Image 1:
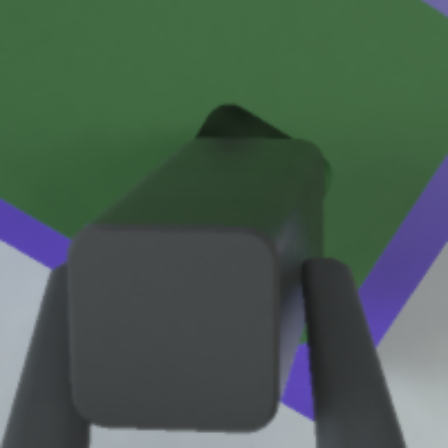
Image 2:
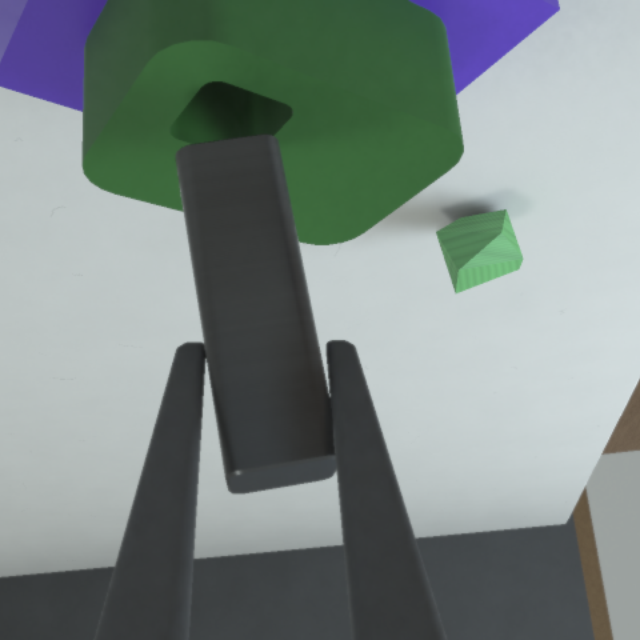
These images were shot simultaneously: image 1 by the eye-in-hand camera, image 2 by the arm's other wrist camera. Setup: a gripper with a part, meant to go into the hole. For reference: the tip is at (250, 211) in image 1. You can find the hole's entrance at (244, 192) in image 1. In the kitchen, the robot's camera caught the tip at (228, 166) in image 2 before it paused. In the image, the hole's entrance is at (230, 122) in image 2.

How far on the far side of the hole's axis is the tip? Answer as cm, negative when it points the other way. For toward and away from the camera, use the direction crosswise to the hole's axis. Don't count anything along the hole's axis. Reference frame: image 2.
-0.05
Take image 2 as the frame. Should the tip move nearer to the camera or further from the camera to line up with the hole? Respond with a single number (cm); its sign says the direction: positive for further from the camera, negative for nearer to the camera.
0.05
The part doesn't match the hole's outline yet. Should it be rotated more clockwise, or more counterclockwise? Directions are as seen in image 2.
It should be rotated more clockwise.
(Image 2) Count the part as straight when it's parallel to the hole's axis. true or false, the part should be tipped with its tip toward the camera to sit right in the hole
false
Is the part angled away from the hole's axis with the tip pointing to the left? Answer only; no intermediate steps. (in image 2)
yes
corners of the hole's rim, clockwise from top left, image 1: (220, 94), (342, 168), (268, 286), (148, 215)
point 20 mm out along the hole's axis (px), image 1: (243, 223)
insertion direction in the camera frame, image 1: [0.02, -0.29, 0.96]
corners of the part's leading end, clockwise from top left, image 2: (175, 146), (275, 132), (275, 185), (185, 198)
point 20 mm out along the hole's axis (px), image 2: (234, 211)
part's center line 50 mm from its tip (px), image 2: (272, 414)
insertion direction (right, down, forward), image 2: [-0.06, -0.94, 0.33]
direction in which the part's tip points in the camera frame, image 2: [-0.17, -0.94, 0.29]
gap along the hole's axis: 1.05 cm
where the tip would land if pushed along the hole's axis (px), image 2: (226, 120)
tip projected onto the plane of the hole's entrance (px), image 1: (251, 195)
